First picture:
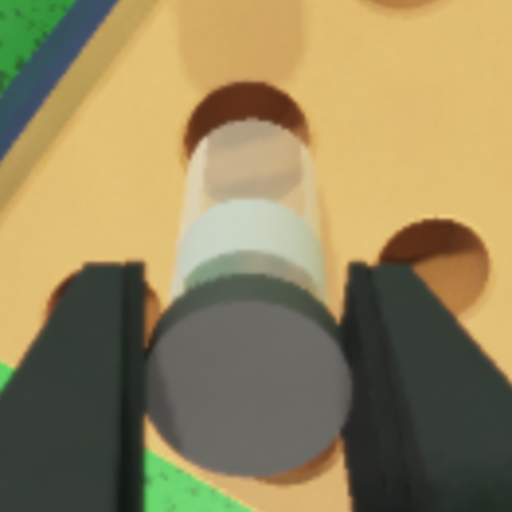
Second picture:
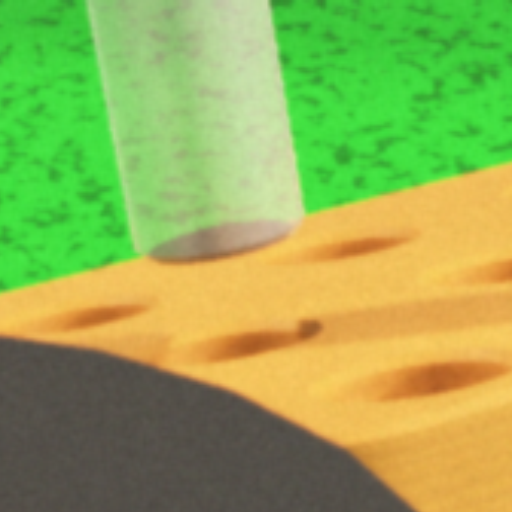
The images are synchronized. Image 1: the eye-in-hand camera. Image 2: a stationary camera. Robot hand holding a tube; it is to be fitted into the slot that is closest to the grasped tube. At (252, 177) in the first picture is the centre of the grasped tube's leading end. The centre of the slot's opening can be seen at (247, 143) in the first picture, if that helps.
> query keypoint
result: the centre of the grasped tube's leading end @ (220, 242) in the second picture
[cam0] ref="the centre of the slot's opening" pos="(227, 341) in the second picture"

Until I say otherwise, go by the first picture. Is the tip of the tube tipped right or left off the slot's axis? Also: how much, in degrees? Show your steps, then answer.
Tip at (252, 177)
50 mm back along its center line: (247, 382)
If it were straight, that would be at (287, 380)
The difference has a component of 40.0 px left
At about 10.39 px/mm, that's 40.0 / 10.39 = 3.8 mm
Its back end leans asin(3.8 / 50) = 4° that way, so its tip points right
So: 4 degrees right

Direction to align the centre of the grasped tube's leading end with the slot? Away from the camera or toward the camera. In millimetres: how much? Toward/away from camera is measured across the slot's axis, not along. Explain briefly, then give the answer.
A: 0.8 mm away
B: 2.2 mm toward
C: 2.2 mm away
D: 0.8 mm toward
The first picture: tip at (252, 177), slot at (247, 143)
The second picture: tip at (220, 242), slot at (227, 341)
Let g be the gap along the axis, d the offset away from the first picture's camera, and s the offset to the right in the first picture
s ≈ -0.3 mm
In the first picture it looks 4.4 mm out along the axis: 0.37 g + 0.93 d = 4.4
In the second picture it looks 9.5 mm out along the axis: 0.98 g - 0.05 d + 0.18 s = 9.5
Solving: g = 9.8 mm, d = 0.8 mm
So: D

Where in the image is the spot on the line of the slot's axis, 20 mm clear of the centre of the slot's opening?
(258, 202)

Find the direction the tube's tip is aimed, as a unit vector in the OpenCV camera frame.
[0.08, -0.52, 0.85]

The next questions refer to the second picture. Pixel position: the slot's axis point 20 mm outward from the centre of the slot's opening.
(196, 136)

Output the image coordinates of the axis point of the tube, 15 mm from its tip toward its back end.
(192, 87)

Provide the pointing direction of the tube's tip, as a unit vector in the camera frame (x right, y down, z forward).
[0.20, 0.88, 0.43]

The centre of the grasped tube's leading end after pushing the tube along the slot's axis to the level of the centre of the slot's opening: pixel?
(235, 341)

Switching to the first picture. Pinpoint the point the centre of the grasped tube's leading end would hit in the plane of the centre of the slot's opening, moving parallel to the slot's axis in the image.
(246, 149)

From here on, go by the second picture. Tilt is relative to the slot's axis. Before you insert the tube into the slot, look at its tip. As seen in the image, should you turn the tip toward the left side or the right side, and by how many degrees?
The left side, 2 degrees
